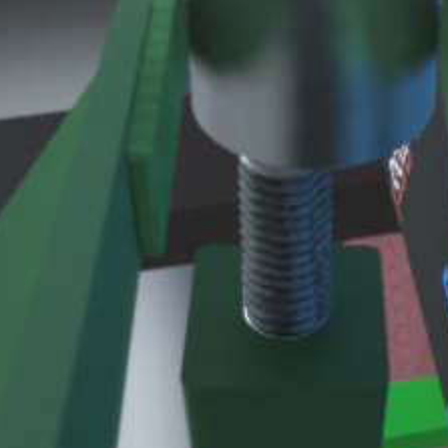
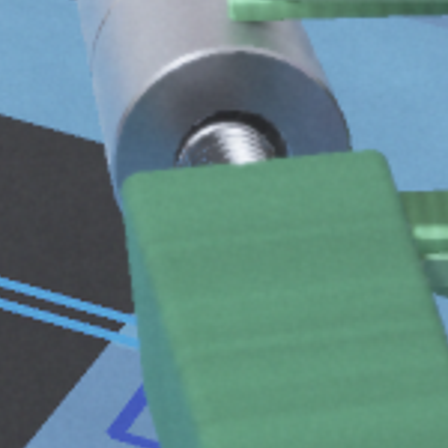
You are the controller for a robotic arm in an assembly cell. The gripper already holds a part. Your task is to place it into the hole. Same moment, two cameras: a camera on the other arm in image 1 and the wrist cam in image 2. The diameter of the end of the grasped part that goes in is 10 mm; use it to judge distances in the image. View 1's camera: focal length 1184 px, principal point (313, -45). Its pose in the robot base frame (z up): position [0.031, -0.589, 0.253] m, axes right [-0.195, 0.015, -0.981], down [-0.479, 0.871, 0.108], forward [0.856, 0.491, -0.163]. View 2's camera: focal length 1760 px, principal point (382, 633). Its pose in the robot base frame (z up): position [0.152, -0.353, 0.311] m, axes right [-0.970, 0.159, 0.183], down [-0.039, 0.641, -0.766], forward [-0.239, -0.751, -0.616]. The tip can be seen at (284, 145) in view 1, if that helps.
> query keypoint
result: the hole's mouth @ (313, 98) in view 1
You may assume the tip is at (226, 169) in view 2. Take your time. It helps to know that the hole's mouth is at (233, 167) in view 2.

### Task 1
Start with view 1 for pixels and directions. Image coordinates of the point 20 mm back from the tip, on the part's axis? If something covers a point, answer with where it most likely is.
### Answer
(286, 291)
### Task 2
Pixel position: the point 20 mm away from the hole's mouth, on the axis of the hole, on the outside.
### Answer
(313, 252)
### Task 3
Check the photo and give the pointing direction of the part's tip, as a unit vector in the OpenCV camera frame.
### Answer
[0.00, -0.89, -0.45]
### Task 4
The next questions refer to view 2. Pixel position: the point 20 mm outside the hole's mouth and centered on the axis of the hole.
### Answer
(263, 260)
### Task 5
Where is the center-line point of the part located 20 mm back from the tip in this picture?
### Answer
(257, 266)
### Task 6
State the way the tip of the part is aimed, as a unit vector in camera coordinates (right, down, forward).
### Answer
[-0.20, -0.62, 0.75]
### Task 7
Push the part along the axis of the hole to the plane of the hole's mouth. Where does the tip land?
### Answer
(217, 139)
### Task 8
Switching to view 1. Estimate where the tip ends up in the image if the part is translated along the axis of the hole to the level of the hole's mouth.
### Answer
(283, 90)
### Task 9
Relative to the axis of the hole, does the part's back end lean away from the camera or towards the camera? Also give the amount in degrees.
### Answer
0°
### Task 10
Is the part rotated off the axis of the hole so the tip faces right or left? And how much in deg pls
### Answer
0°
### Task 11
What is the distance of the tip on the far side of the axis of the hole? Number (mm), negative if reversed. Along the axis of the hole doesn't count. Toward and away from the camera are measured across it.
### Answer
1
